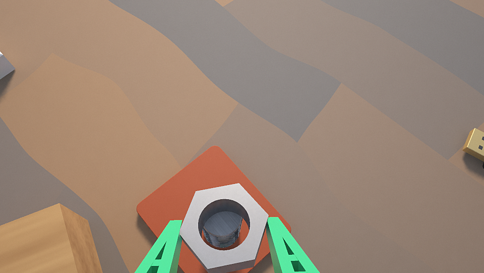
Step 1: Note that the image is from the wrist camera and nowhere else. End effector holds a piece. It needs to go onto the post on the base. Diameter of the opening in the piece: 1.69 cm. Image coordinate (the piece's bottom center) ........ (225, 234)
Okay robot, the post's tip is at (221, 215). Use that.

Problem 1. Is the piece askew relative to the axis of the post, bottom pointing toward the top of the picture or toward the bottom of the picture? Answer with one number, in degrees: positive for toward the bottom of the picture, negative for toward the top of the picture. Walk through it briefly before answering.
Bottom at (225, 234)
10 mm back along its center line: (224, 226)
If it were straight, that would be at (225, 229)
The difference has a component of 2.8 px toward the top of the picture
At about 3.06 px/mm, that's 2.8 / 3.06 = 0.9 mm
Its top leans asin(0.9 / 10) = 5° that way, so its bottom points toward the bottom of the picture
So: 5

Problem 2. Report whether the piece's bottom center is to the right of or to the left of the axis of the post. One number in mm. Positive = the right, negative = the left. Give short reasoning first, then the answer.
Bottom at (225, 234), post at (221, 215)
Gap along the axis ≈ 1.5 mm
Pushed straight on, it lands at (225, 235)
Its miss has a component of 4.9 px to the right
Scale that way ≈ 2.78 px/mm
Offset = 4.9 / 2.78 = 1.8 mm
So: 1.8

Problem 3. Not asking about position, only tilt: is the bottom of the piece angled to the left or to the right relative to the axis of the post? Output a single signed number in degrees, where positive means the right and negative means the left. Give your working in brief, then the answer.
Bottom at (225, 234)
10 mm back along its center line: (224, 226)
If it were straight, that would be at (225, 229)
The difference has a component of 1.1 px to the left
At about 3.02 px/mm, that's 1.1 / 3.02 = 0.4 mm
Its top leans asin(0.4 / 10) = 2° that way, so its bottom points to the right
So: 2

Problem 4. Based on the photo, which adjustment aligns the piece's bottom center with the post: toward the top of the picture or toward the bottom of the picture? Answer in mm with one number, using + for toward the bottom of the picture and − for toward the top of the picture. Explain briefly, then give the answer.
Bottom at (225, 234), post at (221, 215)
Gap along the axis ≈ 1.5 mm
Pushed straight on, it lands at (225, 235)
Its miss has a component of 20.0 px toward the bottom of the picture
Scale that way ≈ 2.81 px/mm
Offset = 20.0 / 2.81 = 7.1 mm
So: -7.1

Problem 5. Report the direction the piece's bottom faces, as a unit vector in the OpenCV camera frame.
[0.00, 0.47, 0.88]
